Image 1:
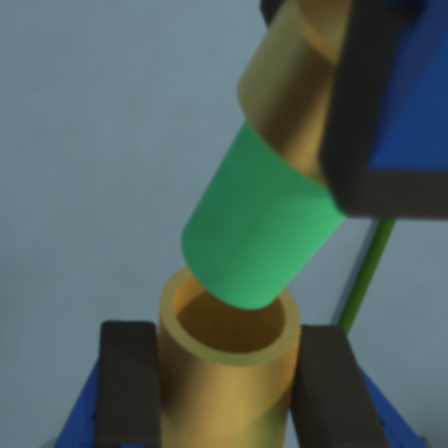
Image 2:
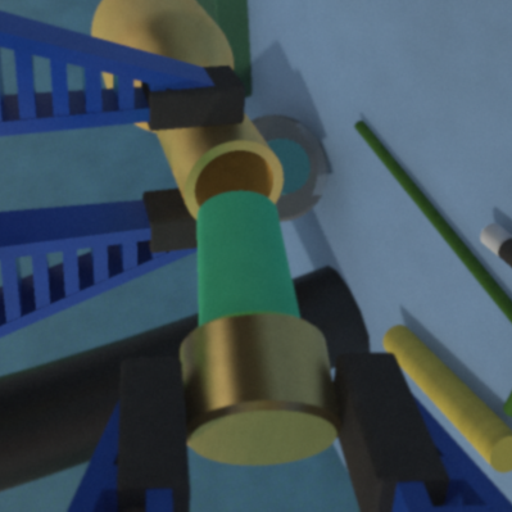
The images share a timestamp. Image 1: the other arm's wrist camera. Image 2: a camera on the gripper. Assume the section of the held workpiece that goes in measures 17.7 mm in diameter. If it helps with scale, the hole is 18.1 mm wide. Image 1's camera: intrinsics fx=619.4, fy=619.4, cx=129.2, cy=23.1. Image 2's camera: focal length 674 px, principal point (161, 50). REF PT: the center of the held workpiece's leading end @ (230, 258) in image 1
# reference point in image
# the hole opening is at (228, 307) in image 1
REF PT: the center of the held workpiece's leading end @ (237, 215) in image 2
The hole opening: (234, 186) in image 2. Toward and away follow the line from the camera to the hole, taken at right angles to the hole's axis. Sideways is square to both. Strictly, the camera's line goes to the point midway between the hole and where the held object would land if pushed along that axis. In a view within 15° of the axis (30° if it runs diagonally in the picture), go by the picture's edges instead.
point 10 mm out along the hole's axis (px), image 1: (233, 257)
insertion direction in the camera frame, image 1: [-0.02, 0.95, 0.33]
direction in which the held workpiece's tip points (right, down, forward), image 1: [-0.37, 0.81, 0.46]
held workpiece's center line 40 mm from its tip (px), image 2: (261, 429)
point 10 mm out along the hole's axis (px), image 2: (248, 212)
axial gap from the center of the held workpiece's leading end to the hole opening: 12.4 mm
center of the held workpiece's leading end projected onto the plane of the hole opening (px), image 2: (220, 183)
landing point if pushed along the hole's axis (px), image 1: (224, 323)
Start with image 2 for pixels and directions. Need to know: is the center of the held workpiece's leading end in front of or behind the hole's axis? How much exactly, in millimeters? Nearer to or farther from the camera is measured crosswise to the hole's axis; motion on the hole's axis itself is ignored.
in front, 2.6 mm
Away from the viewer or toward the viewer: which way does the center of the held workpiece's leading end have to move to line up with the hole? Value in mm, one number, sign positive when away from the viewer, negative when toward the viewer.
2.6
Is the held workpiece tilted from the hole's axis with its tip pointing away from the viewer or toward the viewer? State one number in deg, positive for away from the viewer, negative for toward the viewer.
-14.4
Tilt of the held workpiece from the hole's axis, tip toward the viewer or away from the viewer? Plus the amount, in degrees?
toward, 14.4°
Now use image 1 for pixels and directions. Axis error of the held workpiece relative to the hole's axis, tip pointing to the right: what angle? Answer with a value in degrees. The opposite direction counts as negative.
-22.1
